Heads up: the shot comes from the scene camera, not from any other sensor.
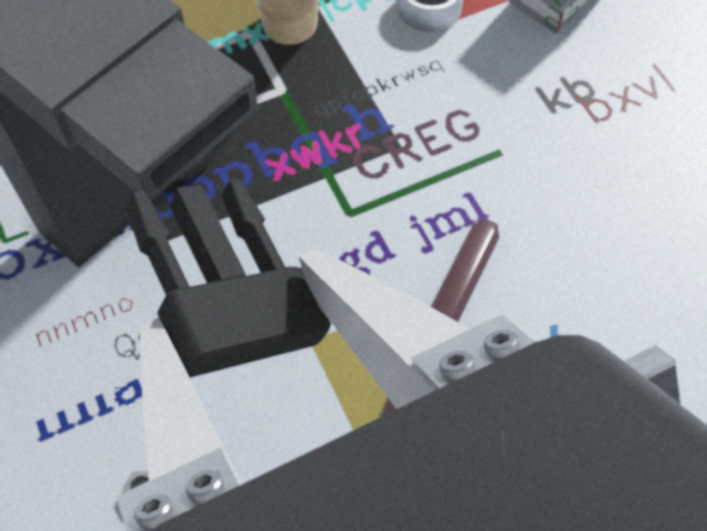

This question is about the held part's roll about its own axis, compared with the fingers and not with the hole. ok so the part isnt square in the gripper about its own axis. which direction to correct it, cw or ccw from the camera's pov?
ccw

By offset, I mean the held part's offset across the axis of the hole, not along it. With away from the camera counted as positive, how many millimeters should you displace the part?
3.5 mm

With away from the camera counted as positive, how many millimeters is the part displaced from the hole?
-3.5 mm

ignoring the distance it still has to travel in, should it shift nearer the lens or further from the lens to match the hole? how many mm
further from the lens, 3.5 mm

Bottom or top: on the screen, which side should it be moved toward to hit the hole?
top

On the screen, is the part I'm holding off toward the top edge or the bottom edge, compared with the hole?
bottom

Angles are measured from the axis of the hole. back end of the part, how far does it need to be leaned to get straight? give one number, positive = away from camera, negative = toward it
+4°

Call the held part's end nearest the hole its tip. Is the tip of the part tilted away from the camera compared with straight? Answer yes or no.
yes

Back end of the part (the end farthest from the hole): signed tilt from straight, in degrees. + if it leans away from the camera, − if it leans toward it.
-4°

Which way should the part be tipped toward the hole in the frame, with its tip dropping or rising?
dropping

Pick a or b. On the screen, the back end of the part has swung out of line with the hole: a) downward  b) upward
a

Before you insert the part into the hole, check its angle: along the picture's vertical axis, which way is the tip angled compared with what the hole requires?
Up

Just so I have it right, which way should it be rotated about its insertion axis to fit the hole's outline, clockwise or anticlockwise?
Anticlockwise

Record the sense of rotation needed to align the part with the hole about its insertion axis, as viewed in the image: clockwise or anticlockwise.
anticlockwise

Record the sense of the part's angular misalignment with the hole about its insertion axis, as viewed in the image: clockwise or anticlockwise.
clockwise
